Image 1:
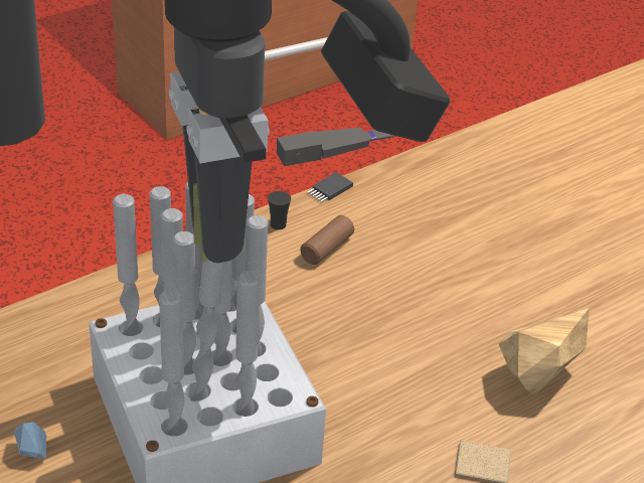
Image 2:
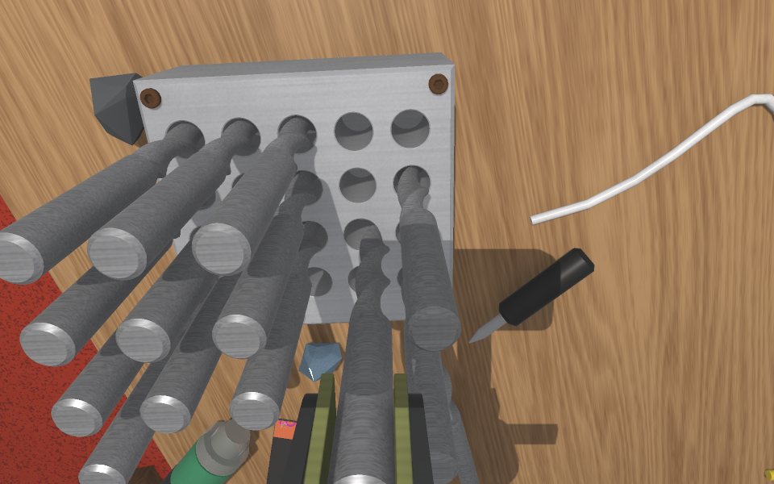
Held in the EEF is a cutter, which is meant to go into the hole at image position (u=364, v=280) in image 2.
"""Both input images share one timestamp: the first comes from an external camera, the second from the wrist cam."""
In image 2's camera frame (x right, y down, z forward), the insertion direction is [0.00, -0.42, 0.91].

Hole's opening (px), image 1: (162, 399)
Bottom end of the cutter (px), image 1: (199, 397)
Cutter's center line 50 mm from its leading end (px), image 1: (207, 324)
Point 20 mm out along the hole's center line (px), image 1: (161, 372)
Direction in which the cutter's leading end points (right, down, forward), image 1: [-0.14, 0.78, 0.61]
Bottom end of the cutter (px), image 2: (375, 238)
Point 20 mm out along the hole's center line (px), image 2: (362, 309)
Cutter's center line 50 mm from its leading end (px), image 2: (371, 300)
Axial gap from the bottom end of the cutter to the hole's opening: 1 mm
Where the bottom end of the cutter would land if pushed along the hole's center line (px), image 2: (375, 237)
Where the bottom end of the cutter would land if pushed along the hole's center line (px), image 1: (199, 397)
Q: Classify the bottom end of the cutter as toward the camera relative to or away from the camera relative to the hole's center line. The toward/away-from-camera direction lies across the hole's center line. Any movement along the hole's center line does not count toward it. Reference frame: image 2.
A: Toward
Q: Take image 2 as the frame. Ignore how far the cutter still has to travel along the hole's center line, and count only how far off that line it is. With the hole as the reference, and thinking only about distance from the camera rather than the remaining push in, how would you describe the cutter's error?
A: Closer to the camera than the target
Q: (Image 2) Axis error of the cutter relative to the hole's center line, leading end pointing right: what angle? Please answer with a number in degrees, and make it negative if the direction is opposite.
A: 0
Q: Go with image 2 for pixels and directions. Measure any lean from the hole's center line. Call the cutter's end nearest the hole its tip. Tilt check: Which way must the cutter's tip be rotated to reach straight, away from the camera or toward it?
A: The tip must be rotated 5° toward the camera.
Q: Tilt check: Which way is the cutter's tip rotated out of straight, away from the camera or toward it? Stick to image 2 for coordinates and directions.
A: The tip is rotated 5° away from the camera.
